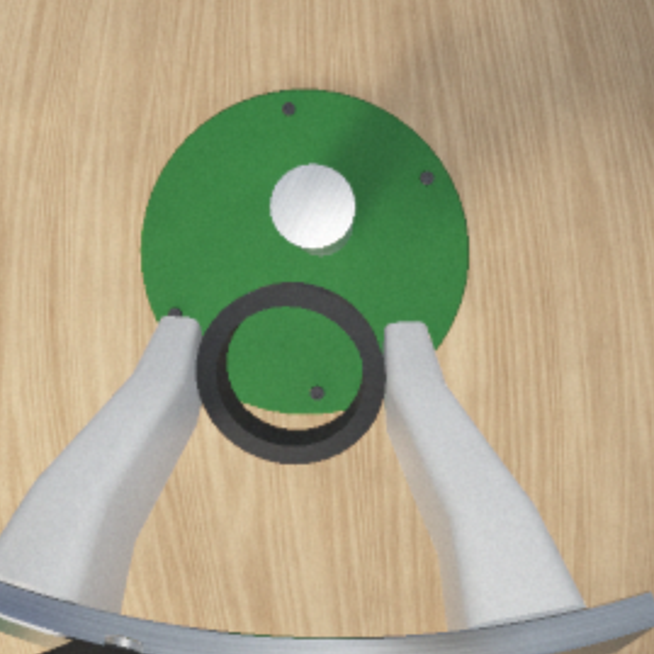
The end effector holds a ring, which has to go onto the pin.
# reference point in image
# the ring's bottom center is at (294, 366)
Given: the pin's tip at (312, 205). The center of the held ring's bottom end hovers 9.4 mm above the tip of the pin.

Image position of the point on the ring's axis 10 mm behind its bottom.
(289, 377)
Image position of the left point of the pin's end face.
(270, 204)
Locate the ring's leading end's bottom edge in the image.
(295, 446)
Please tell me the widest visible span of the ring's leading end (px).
175 px
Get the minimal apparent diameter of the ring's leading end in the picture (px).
162 px
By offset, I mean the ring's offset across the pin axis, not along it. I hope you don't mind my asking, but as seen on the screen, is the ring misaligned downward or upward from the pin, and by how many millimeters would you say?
Downward, 37.3 mm
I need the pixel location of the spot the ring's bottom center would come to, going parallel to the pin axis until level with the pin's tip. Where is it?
(297, 360)
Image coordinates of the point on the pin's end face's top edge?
(313, 164)
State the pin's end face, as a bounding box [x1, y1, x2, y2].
[270, 164, 354, 247]
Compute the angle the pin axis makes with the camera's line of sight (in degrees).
8°
